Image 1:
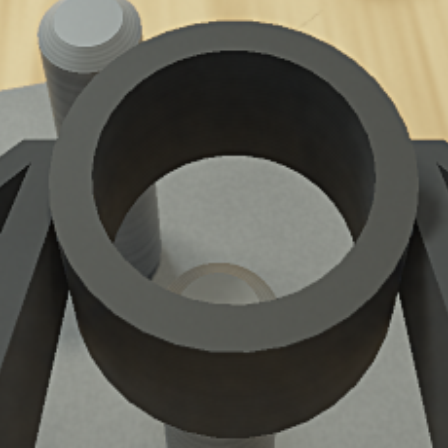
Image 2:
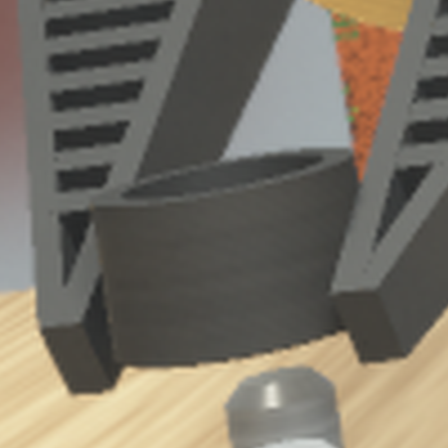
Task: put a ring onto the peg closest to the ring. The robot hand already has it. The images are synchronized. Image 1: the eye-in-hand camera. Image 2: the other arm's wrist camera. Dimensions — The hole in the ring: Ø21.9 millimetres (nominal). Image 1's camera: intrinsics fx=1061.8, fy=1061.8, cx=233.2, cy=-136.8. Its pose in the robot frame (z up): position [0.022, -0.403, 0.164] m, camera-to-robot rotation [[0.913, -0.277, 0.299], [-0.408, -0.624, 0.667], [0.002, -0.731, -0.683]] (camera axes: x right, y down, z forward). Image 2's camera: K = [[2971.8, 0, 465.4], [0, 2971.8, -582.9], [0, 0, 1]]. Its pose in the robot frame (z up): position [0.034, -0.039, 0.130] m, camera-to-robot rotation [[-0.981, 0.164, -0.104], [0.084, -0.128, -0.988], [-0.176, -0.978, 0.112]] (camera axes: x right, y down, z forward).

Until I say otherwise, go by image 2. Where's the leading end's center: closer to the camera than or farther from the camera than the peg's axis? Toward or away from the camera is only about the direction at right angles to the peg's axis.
closer
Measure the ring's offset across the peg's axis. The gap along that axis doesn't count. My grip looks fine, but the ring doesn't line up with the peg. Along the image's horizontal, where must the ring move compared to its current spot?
To the right of it.
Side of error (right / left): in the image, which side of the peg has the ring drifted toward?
Left
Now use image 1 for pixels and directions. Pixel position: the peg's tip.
[218, 315]
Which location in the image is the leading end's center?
[233, 265]
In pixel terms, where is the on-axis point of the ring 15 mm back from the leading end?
[233, 175]
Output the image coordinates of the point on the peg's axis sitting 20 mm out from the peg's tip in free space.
[216, 200]
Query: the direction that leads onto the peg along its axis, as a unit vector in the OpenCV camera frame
[0.00, 0.73, 0.68]
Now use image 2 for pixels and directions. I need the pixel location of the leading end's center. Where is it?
[248, 333]
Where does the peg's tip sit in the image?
[276, 375]
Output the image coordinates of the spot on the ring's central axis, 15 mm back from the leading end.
[225, 190]
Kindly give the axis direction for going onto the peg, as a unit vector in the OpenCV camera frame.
[0.18, 0.98, -0.11]
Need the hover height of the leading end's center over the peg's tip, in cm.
0.51 cm
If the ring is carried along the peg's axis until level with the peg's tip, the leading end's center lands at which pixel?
[256, 382]
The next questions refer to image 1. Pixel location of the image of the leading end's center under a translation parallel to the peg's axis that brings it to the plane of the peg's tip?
[233, 291]
